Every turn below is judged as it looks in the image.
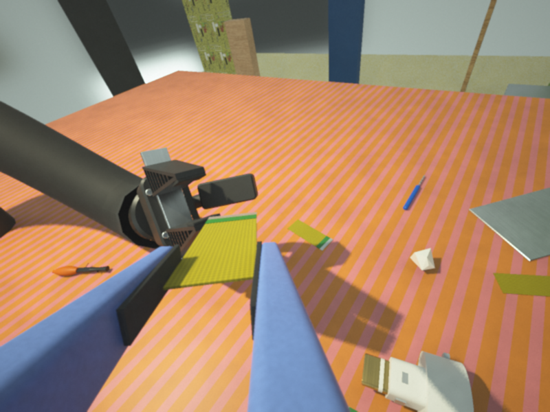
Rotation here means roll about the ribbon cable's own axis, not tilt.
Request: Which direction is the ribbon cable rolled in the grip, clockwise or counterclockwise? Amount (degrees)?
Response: 3° counterclockwise
